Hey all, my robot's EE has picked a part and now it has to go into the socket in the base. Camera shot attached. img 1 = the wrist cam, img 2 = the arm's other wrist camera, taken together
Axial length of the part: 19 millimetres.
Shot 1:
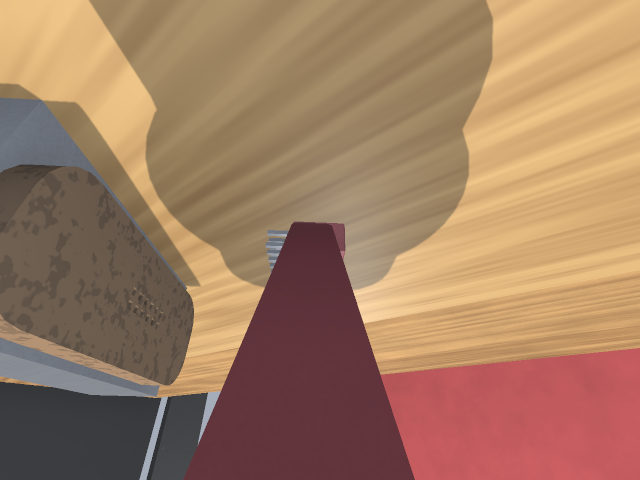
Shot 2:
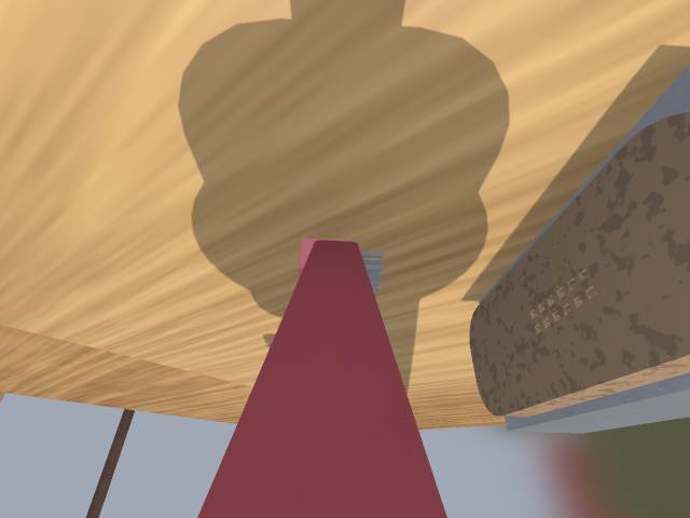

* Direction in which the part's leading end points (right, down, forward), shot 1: [-1.00, -0.04, -0.03]
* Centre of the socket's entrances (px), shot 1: [146, 310]
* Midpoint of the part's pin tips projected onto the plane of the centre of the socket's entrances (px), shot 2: [513, 286]
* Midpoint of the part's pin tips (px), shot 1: [270, 256]

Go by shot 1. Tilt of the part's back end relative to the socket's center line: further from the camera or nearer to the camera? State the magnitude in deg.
0.0°

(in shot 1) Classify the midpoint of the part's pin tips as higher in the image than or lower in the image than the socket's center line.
Higher
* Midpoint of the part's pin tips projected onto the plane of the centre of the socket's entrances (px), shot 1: [139, 251]

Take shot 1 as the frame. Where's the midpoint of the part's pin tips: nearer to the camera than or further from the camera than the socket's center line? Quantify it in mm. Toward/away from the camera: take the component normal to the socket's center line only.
Nearer, 7.3 mm

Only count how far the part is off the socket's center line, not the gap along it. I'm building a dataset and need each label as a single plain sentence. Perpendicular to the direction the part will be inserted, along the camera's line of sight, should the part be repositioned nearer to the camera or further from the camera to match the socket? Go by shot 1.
It should be repositioned further from the camera.
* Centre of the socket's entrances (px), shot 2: [558, 305]
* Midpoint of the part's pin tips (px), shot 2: [378, 280]

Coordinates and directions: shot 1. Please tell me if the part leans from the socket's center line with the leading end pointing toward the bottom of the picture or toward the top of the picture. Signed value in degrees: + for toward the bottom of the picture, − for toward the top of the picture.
0.0
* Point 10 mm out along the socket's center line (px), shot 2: [509, 303]
